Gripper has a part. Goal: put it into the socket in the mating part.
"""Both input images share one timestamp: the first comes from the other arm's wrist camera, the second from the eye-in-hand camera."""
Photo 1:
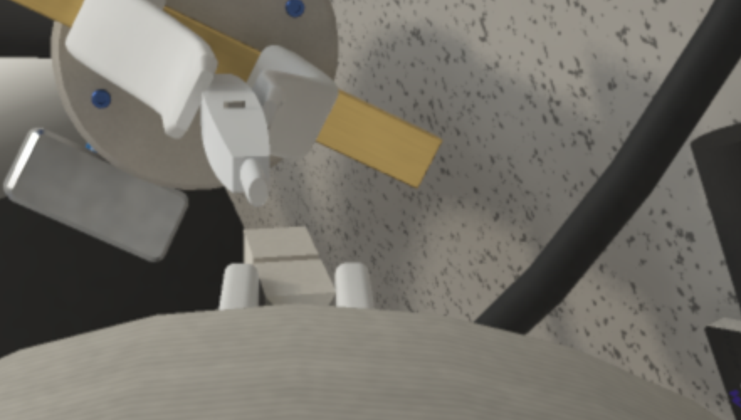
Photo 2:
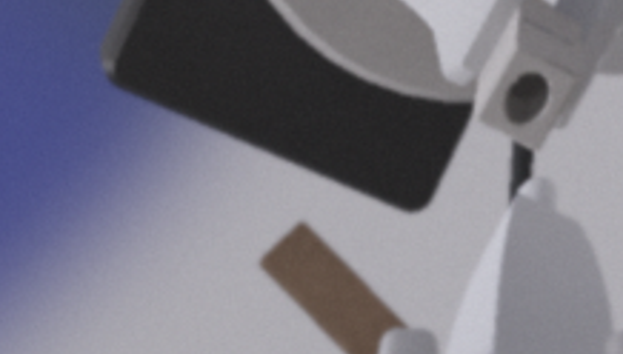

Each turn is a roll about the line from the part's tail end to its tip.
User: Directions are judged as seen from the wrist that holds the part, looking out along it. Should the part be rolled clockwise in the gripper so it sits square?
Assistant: no
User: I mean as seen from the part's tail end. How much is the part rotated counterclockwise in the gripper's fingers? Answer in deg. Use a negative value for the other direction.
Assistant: -27
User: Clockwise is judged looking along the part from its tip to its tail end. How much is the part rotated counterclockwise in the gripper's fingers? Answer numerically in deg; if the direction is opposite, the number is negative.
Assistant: 27
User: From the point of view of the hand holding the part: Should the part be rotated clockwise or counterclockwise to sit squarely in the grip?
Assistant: counterclockwise
